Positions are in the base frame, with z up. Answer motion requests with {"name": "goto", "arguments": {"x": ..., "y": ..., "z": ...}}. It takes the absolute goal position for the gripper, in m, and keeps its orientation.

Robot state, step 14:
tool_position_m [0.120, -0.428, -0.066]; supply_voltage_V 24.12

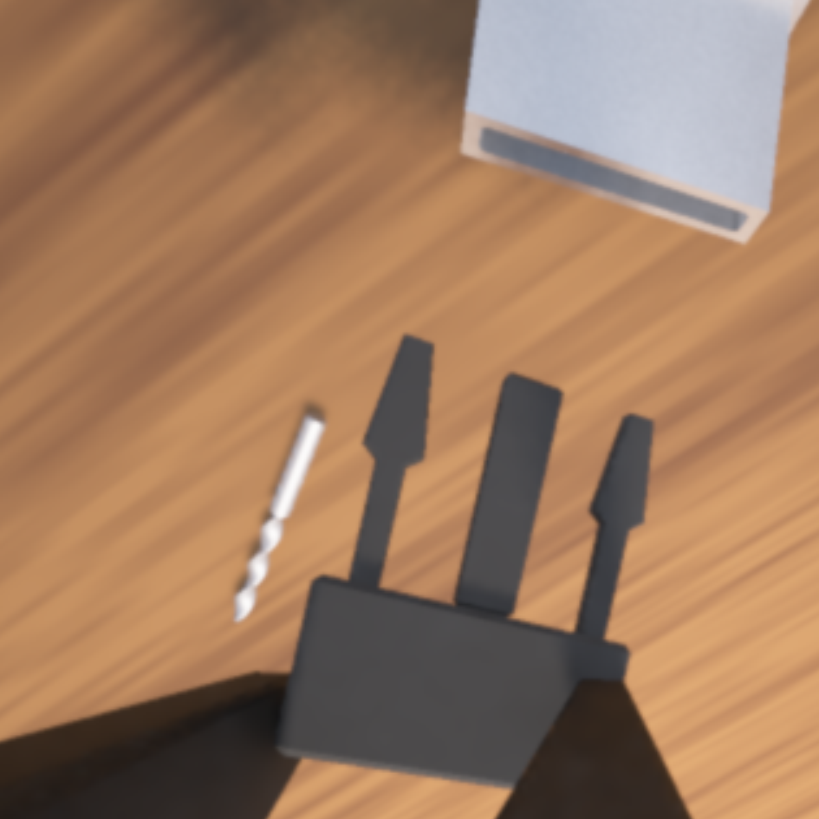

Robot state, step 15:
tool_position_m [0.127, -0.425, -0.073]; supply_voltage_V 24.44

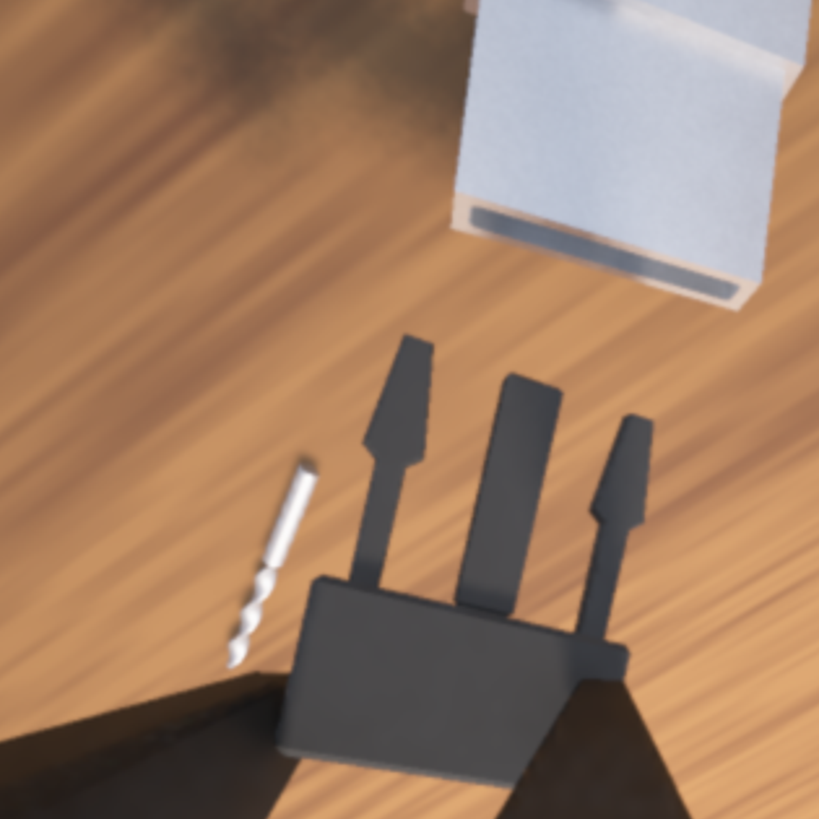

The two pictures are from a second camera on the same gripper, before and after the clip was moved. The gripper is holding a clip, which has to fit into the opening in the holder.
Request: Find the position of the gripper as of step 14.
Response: [0.120, -0.428, -0.066]

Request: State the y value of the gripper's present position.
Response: -0.425

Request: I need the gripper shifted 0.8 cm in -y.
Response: {"name": "goto", "arguments": {"x": 0.127, "y": -0.433, "z": -0.073}}
